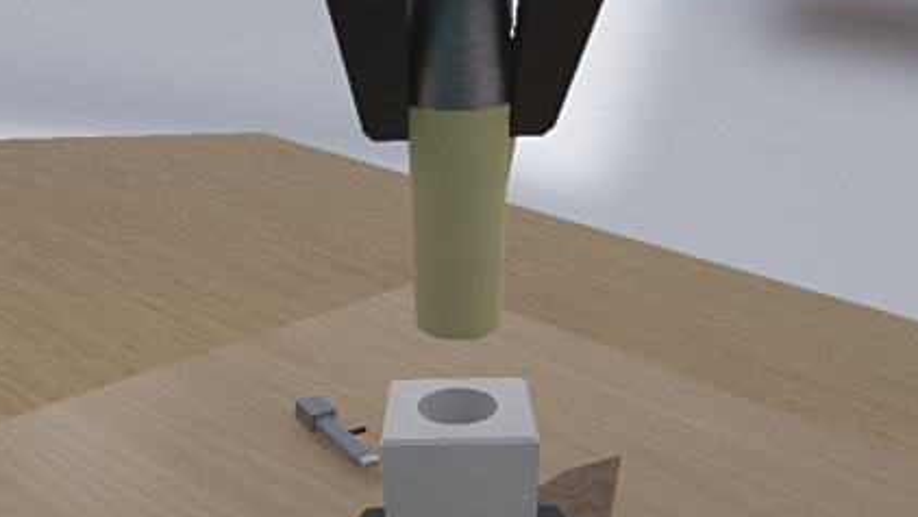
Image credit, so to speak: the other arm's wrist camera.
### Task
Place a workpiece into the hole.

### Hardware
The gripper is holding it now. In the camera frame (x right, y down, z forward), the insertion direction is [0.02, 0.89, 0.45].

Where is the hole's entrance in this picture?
[457, 405]
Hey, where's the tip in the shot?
[458, 321]
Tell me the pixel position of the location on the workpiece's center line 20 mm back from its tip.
[458, 200]
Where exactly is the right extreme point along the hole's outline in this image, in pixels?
[497, 404]
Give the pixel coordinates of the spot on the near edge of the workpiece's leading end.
[458, 342]
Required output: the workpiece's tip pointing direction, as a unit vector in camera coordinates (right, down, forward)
[0.01, 0.84, 0.55]
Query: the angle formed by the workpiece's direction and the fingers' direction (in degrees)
22
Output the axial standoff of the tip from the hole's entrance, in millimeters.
20.4
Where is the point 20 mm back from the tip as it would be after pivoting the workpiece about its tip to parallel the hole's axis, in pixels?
[455, 197]
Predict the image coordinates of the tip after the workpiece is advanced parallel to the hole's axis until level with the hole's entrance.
[460, 429]
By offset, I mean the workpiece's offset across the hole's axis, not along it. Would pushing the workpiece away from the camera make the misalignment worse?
No
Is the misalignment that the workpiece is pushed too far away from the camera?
No
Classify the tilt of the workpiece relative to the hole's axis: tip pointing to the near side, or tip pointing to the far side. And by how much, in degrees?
6° to the far side
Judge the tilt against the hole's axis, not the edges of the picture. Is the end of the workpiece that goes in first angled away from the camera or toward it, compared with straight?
away
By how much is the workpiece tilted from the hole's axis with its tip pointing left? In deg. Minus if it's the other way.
1
